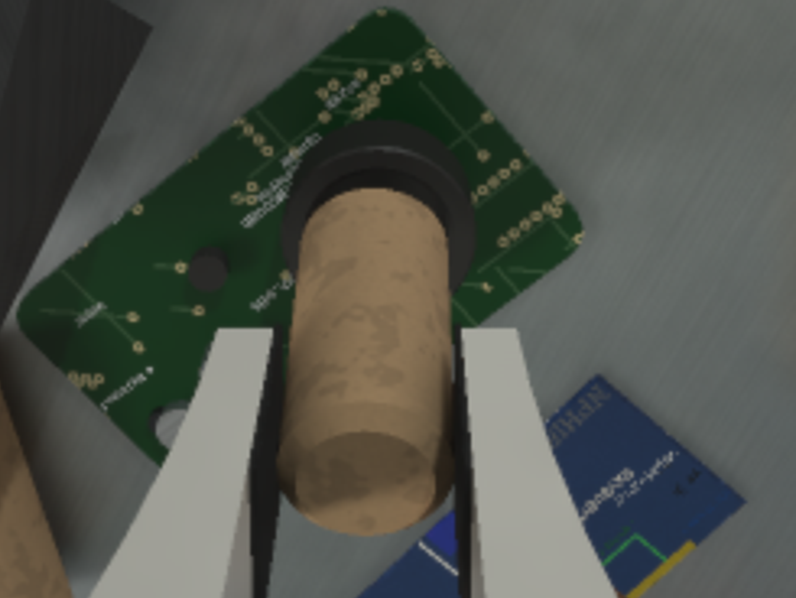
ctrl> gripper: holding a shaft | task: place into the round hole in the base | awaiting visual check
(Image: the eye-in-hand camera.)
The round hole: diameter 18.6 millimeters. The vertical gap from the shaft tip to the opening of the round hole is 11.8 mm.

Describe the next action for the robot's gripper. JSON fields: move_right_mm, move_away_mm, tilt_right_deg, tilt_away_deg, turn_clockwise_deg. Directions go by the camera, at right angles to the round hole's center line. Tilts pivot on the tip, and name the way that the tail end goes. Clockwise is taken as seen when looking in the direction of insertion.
{"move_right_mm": 0.5, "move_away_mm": 4.8, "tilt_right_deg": 0, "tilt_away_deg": -12, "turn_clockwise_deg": 0}
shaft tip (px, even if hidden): (374, 240)
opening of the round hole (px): (378, 239)
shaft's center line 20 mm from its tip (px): (370, 343)
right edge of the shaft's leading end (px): (430, 242)
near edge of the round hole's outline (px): (381, 173)
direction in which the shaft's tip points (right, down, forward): [-0.01, -0.50, 0.87]
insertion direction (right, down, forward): [-0.01, -0.31, 0.95]
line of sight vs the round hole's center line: 22.8 degrees
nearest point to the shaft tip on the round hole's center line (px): (377, 276)
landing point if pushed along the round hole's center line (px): (376, 205)
